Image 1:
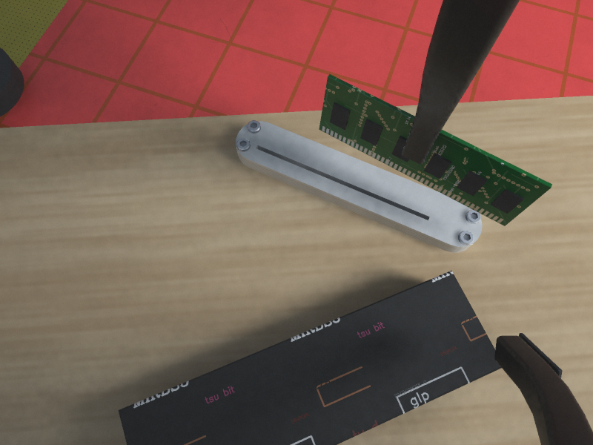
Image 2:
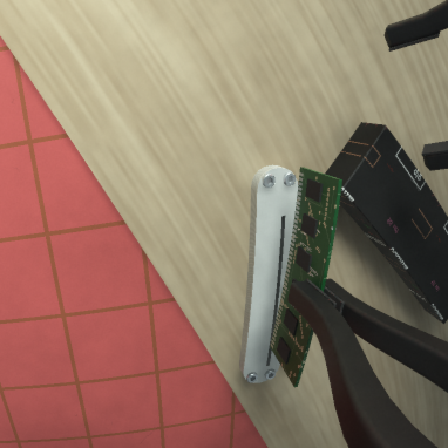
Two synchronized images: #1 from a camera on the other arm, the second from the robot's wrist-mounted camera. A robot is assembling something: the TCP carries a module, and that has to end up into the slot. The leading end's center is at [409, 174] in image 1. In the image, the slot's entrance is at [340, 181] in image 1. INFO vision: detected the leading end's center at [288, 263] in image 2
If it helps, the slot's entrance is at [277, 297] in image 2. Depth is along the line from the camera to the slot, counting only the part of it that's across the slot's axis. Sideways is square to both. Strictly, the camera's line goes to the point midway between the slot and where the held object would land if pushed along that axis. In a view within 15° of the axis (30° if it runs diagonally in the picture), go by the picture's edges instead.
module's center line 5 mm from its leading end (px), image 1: [412, 168]
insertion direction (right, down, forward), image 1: [-0.01, 0.37, 0.93]
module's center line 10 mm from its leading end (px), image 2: [297, 271]
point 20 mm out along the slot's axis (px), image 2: [293, 315]
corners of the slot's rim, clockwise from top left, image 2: [281, 219], [285, 218], [269, 363], [266, 363]
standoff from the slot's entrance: 19.2 mm
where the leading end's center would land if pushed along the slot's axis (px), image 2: [272, 249]
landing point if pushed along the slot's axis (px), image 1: [398, 194]
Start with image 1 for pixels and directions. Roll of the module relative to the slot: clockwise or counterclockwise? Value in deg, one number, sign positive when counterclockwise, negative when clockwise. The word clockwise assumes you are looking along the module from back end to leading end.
-6
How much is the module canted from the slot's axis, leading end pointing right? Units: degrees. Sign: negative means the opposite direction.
-1
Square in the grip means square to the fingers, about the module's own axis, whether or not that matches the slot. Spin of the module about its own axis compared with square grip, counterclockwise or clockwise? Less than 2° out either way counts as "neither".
neither
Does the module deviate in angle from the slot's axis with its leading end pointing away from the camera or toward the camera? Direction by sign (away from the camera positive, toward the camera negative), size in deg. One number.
-2
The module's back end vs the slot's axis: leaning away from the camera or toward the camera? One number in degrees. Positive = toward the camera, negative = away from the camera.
-2
